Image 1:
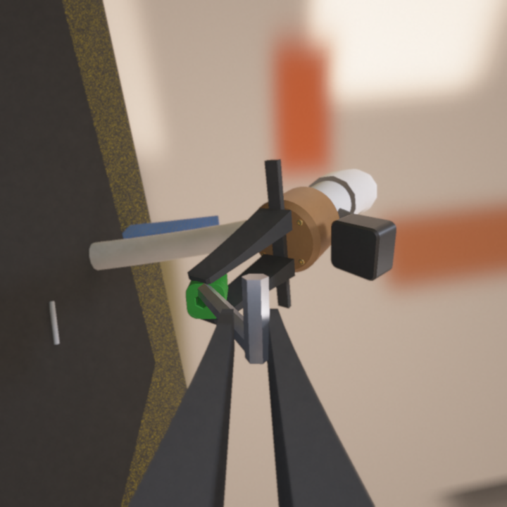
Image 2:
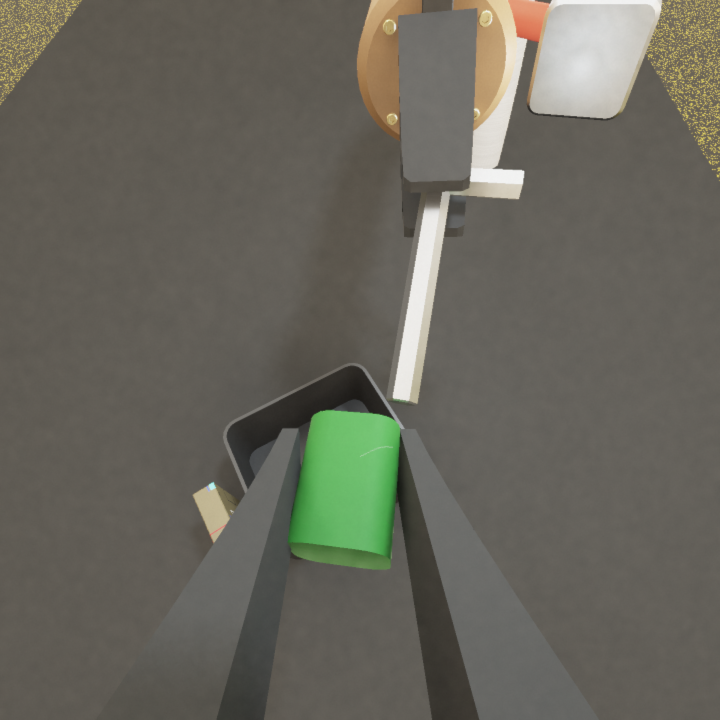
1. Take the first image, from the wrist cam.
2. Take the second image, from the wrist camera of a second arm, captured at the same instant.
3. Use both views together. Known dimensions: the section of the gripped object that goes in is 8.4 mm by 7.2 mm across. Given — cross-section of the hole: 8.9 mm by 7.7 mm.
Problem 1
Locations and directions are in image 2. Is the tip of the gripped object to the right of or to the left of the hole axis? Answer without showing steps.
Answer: right

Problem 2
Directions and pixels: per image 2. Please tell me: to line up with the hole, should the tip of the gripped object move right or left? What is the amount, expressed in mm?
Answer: 10.2 mm left

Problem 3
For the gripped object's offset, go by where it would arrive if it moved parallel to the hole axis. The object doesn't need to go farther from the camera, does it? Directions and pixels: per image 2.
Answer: Yes, it does.

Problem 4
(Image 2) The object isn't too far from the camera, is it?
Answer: No, it isn't.

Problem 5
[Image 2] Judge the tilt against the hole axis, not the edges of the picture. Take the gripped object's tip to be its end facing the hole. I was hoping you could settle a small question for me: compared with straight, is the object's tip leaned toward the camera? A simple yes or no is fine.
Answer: No

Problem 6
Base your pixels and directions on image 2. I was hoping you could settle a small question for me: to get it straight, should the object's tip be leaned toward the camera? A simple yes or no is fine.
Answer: Yes

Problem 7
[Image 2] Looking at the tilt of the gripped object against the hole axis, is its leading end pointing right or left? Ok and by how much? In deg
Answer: 3° left

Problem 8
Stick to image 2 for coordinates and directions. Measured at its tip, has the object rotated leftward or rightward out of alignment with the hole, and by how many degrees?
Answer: Leftward, 3°
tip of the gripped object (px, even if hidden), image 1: (204, 290)
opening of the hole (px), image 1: (202, 301)
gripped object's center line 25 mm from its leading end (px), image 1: (218, 305)
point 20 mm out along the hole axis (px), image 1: (197, 318)
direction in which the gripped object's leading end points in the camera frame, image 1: [-0.40, -0.16, 0.90]
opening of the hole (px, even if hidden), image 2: (358, 435)
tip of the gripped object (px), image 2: (401, 403)
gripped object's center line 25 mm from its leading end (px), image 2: (415, 313)
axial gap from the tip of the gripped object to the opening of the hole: 8.9 mm
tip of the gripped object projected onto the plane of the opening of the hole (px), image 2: (398, 433)
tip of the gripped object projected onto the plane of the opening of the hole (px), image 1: (206, 284)

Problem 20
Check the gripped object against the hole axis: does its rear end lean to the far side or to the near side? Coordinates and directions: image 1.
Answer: near side

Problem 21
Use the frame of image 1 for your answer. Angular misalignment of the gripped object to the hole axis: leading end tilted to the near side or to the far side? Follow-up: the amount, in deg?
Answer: 13° to the far side
